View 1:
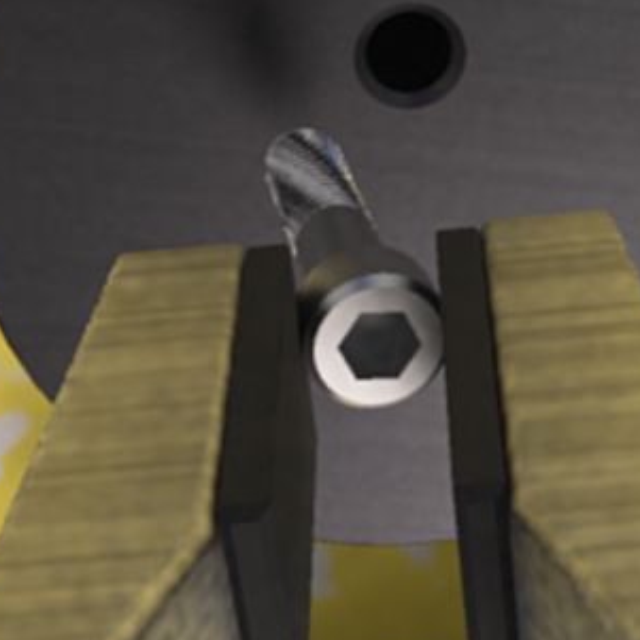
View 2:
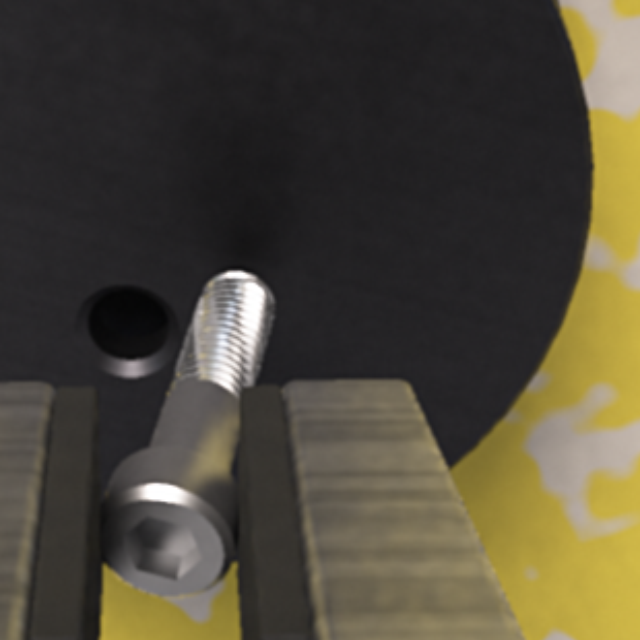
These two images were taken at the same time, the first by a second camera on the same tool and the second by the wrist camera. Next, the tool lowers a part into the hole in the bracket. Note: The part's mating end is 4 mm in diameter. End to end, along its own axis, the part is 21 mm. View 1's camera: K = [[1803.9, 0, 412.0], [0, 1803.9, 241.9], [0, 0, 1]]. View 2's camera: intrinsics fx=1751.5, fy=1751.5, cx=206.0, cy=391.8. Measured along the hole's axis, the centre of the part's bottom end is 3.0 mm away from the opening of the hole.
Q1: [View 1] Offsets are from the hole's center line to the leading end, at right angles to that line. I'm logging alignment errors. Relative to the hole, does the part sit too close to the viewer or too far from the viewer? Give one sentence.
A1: It sits too far from the viewer.
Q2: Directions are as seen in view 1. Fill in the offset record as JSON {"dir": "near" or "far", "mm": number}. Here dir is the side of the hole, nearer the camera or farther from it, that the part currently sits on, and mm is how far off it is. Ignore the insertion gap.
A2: {"dir": "far", "mm": 3.2}
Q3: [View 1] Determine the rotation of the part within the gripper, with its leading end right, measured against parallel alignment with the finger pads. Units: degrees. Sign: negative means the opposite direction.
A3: -11
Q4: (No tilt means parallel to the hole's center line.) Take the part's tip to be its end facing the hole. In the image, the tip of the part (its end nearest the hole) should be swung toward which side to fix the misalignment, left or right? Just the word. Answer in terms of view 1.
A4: right
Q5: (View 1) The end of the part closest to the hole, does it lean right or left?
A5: It leans left.
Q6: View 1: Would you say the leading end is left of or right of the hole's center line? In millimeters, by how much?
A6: Left, 6.6 mm
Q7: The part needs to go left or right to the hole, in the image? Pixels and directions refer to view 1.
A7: Right
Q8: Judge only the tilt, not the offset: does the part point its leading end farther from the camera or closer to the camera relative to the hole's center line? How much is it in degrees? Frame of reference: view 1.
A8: Farther, 2 degrees
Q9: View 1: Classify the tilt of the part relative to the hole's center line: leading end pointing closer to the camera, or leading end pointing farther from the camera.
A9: Farther
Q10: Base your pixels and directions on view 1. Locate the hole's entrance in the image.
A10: [410, 56]
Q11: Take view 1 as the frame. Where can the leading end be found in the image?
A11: [302, 162]
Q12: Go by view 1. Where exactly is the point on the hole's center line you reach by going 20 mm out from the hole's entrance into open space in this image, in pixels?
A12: [462, 232]
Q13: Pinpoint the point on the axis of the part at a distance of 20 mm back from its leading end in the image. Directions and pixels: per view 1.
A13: [377, 340]
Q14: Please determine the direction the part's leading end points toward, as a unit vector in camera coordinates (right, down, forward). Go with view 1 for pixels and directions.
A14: [-0.21, -0.41, 0.89]
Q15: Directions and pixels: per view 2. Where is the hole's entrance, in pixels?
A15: [127, 331]
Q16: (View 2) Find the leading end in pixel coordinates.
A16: [238, 302]
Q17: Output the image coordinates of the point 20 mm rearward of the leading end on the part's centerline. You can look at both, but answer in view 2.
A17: [164, 541]
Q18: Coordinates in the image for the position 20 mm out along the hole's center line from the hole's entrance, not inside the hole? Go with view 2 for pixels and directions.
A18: [79, 550]
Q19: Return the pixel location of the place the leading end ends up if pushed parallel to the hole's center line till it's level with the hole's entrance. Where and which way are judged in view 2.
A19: [241, 275]
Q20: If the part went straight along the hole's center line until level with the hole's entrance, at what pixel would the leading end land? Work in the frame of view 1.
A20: [298, 138]
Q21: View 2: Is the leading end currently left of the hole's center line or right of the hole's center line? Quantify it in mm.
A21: Right, 5.7 mm
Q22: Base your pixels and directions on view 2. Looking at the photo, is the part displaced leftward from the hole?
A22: No
